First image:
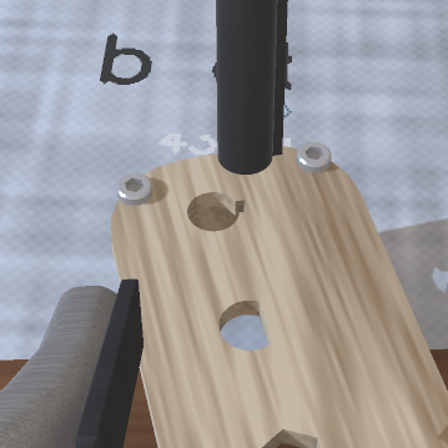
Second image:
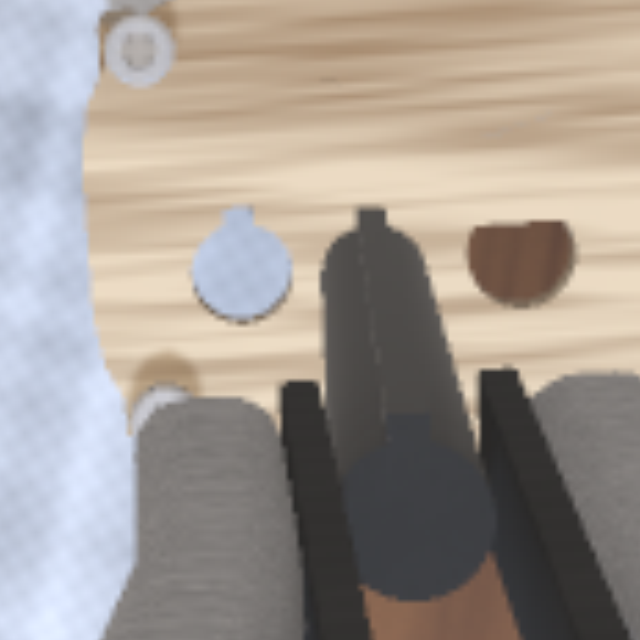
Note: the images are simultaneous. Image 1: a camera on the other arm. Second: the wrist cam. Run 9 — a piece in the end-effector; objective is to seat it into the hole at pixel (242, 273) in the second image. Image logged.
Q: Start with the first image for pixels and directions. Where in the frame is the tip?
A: [245, 155]

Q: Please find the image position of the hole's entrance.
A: [213, 211]

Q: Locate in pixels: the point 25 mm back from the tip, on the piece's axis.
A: [246, 20]

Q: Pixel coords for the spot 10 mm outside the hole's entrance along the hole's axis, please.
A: [213, 169]

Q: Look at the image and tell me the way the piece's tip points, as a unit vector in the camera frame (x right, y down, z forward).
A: [-0.03, 0.76, 0.65]

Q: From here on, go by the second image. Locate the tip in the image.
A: [374, 277]

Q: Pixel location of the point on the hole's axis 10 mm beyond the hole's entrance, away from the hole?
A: [245, 292]

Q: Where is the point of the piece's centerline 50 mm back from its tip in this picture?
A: [395, 410]

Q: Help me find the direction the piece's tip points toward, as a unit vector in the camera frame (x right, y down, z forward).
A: [0.03, -0.06, 1.00]

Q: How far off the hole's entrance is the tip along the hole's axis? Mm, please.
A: 22.4 mm

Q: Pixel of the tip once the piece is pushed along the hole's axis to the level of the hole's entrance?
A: [355, 236]

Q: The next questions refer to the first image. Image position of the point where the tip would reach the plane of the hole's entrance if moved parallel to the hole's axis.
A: [242, 253]

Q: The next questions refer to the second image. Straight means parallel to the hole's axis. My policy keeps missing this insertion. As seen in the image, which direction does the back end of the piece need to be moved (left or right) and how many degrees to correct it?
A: Right, 2 degrees

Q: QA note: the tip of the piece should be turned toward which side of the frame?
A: Left

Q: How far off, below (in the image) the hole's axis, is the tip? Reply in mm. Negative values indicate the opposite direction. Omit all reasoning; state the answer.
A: -3.2

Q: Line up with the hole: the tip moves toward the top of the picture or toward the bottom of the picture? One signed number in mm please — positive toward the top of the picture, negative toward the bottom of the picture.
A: -3.2

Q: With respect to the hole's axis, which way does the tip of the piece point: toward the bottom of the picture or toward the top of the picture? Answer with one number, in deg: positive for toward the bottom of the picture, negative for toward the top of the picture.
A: 0

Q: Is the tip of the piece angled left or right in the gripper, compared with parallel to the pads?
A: right

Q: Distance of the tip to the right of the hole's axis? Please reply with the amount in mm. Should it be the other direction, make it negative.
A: 9.5

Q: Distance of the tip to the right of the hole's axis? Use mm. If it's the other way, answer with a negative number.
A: 9.5
